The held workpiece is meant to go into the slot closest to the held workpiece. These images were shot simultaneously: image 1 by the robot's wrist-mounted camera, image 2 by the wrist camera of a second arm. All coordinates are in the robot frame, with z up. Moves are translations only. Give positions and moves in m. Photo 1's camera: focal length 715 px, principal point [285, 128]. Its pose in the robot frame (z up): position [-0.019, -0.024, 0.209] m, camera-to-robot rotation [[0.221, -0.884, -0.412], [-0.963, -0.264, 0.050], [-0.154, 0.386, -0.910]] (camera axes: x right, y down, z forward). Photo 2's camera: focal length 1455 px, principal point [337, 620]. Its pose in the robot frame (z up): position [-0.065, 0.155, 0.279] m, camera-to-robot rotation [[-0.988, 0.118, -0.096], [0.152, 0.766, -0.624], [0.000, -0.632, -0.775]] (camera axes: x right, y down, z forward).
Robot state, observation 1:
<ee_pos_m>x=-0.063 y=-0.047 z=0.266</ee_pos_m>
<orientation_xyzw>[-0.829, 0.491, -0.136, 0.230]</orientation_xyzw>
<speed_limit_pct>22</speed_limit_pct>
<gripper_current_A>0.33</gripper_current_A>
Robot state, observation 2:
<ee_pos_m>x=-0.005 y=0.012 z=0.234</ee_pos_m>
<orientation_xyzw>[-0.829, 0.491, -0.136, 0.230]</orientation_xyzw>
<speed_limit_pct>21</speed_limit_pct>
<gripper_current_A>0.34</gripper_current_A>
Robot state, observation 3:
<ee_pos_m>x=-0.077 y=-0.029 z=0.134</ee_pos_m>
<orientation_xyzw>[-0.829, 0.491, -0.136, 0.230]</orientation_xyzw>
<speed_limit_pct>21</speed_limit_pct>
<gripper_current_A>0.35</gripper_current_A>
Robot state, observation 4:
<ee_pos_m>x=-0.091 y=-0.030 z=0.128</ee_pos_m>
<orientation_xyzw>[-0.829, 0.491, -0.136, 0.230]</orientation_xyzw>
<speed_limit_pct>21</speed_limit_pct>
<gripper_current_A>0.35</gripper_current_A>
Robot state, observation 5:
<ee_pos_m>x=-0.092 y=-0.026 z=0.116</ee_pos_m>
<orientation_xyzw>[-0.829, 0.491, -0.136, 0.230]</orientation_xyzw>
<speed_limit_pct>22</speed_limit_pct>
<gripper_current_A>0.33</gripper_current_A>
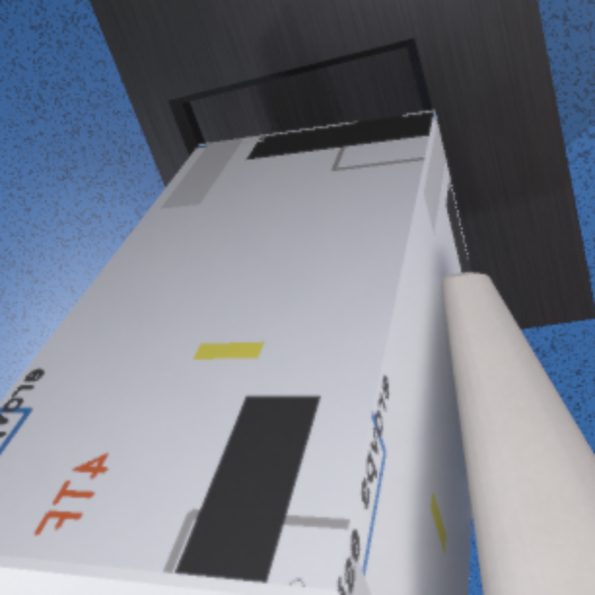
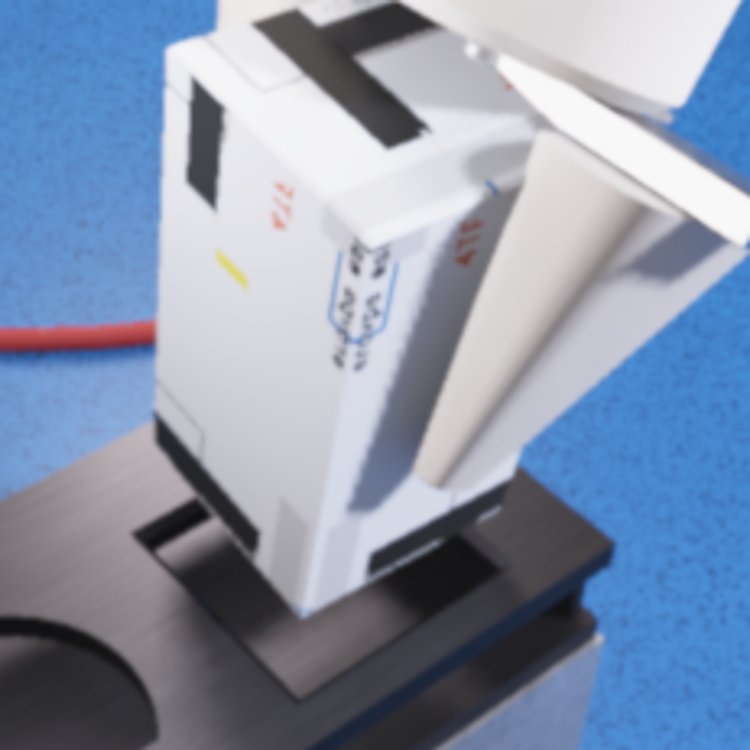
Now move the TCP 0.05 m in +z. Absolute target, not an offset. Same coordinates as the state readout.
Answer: x=-0.092 y=-0.026 z=0.166

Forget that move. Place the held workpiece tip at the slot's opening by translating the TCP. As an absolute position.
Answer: x=-0.090 y=-0.020 z=0.104

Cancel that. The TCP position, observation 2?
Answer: x=-0.005 y=0.012 z=0.234

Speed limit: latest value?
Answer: 22%
